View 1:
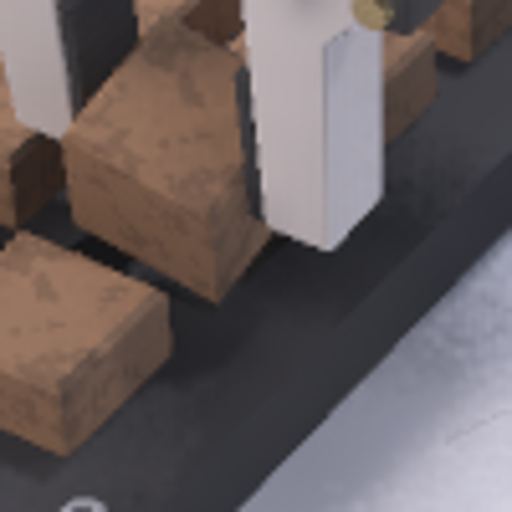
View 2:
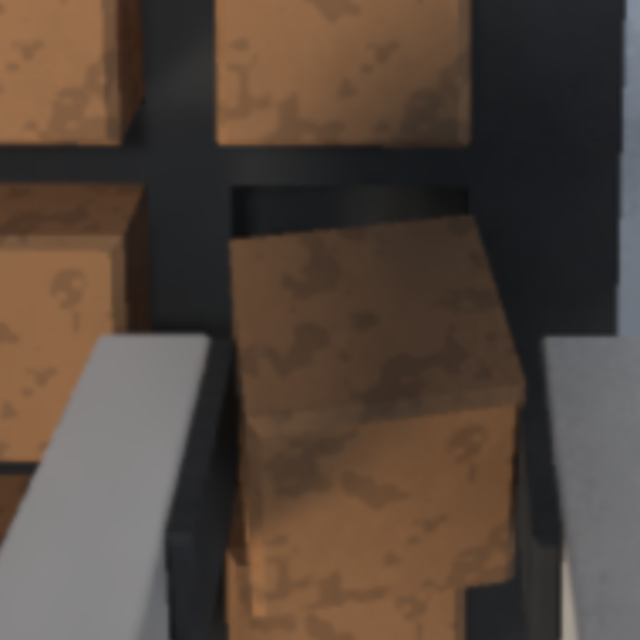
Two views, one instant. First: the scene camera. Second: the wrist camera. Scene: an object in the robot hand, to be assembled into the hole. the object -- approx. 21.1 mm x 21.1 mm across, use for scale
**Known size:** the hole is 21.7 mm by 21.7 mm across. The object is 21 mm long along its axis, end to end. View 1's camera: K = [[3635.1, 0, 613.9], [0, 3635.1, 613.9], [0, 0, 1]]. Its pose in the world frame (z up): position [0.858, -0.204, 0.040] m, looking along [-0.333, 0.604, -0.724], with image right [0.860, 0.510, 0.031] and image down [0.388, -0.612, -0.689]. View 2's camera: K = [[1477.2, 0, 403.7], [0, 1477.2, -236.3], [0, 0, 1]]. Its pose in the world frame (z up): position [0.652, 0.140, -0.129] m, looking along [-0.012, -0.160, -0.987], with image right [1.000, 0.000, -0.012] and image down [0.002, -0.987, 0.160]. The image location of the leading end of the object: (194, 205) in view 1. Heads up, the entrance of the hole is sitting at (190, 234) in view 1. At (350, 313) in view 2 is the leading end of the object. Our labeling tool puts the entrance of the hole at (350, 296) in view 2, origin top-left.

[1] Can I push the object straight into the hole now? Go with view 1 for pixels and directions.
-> No. Tilt the object's back end 18.0° further from the camera, pivoting on its leading end. Move the object 0.7 mm to the left. Then push it straight in.
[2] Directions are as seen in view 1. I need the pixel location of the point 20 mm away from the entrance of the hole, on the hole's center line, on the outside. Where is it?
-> (181, 107)
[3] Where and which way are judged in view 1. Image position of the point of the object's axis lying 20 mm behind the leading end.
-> (186, 115)
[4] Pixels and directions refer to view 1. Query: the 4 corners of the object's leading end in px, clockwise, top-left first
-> (173, 114), (302, 186), (215, 298), (85, 224)
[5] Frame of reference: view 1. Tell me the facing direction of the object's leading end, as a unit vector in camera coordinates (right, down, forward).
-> [-0.06, 0.43, 0.90]
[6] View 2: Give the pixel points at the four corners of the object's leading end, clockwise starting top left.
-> (240, 240), (459, 217), (453, 380), (246, 405)
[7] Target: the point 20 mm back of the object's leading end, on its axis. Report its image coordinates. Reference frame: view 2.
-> (386, 503)
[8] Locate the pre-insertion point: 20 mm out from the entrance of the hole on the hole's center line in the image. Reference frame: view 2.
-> (337, 426)
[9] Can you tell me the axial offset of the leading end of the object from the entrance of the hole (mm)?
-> 4.3 mm
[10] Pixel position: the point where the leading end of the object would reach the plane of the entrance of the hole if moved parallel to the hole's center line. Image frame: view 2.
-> (353, 288)
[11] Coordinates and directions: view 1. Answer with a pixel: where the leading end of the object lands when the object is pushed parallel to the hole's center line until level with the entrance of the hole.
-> (196, 232)
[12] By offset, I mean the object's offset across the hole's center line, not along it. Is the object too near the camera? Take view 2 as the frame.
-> Yes
